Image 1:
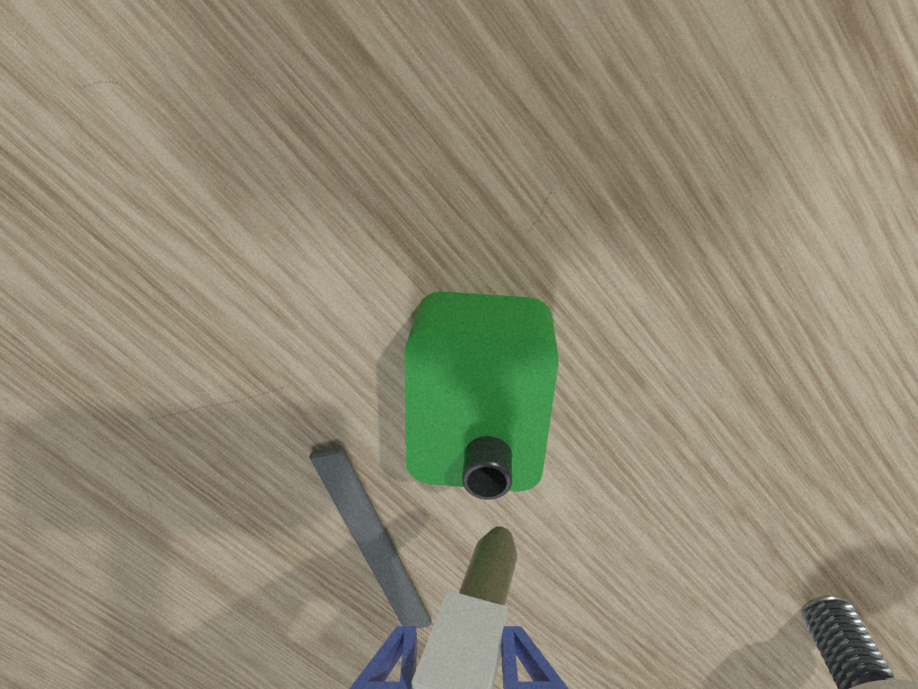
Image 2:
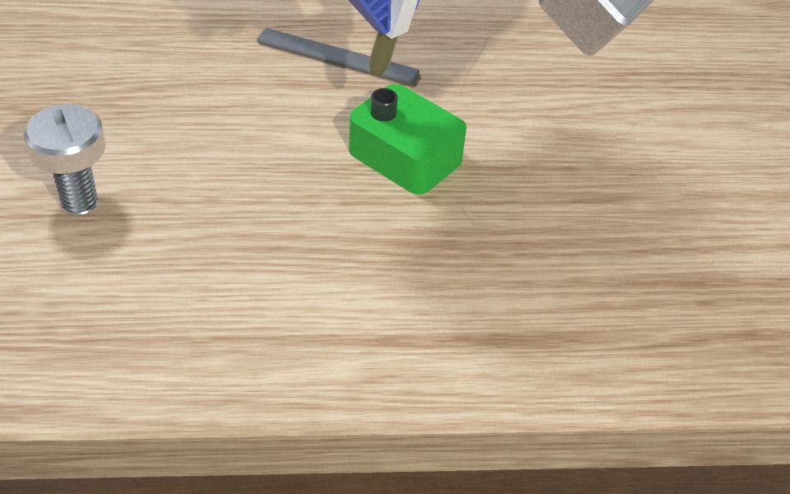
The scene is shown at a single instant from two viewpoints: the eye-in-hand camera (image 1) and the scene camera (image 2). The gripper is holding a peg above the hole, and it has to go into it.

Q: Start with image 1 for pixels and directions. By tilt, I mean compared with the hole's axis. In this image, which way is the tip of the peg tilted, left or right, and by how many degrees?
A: Right, 11.3 degrees

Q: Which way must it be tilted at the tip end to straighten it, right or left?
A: left

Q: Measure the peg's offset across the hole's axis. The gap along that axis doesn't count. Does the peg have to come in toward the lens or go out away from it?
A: in

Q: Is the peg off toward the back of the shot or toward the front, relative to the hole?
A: Toward the back

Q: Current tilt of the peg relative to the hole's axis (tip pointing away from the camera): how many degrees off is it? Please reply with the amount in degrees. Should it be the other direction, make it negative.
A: 7.2
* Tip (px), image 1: (501, 536)
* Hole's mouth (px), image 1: (486, 482)
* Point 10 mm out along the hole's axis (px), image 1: (485, 514)
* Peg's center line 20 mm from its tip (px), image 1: (478, 609)
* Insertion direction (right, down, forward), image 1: [0.08, -0.49, 0.87]
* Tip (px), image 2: (375, 73)
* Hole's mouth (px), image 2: (384, 95)
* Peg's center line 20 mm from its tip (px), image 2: (388, 33)
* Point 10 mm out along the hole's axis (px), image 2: (385, 77)
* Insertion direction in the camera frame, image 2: [-0.05, 0.67, 0.74]
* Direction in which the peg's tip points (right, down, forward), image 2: [-0.27, 0.71, 0.65]
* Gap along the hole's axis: 13.3 mm
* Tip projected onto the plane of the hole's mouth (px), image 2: (374, 97)
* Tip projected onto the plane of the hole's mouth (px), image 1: (502, 491)
